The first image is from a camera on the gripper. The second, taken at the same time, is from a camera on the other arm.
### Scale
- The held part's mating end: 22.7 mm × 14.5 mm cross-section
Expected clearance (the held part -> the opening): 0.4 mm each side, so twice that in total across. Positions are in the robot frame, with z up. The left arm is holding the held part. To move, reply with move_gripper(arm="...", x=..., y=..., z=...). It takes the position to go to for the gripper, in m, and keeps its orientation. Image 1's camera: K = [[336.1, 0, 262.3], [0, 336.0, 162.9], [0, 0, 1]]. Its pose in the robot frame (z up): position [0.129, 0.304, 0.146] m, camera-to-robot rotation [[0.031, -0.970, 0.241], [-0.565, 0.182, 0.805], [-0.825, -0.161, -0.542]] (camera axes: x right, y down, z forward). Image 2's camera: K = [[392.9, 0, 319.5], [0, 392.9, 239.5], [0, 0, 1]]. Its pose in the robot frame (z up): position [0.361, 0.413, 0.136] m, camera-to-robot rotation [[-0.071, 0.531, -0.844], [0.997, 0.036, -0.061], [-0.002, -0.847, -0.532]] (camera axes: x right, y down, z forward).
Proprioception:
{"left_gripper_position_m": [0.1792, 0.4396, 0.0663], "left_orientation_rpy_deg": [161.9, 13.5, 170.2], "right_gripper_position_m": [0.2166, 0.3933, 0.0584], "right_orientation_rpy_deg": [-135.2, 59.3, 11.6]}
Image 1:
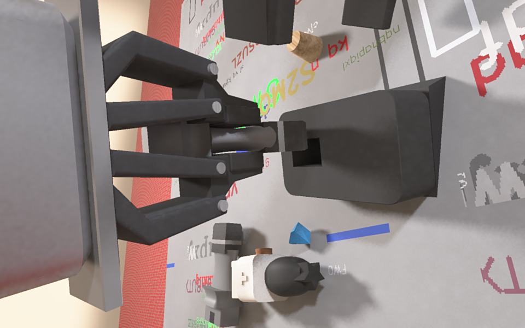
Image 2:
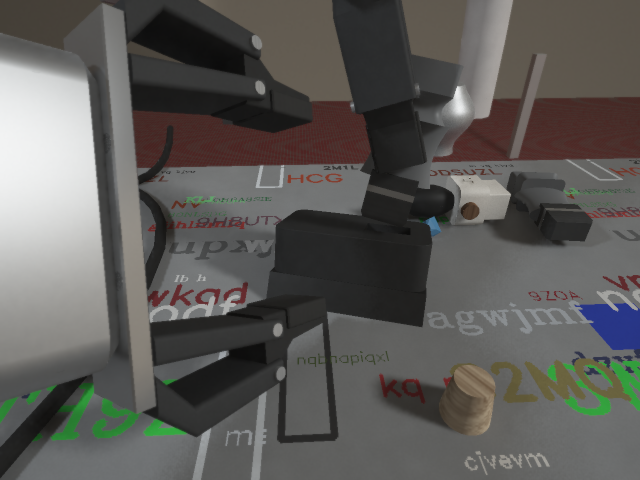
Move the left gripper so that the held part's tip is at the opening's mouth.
move_gripper(arm="left", x=0.1731, y=0.4435, z=0.0568)
